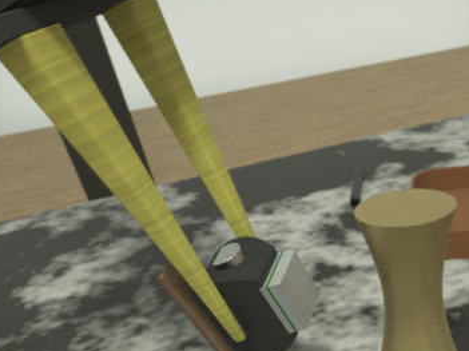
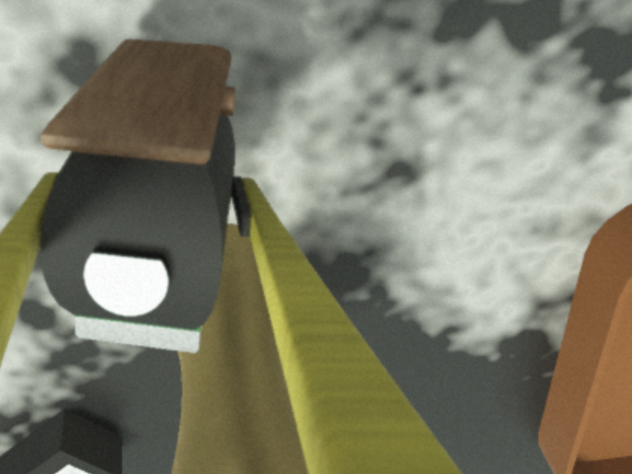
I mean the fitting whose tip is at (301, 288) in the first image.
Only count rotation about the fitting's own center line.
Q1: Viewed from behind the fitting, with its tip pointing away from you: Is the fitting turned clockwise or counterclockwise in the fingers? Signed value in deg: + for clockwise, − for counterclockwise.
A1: 9

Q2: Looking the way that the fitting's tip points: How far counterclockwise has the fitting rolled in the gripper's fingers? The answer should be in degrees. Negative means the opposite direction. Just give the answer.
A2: -9
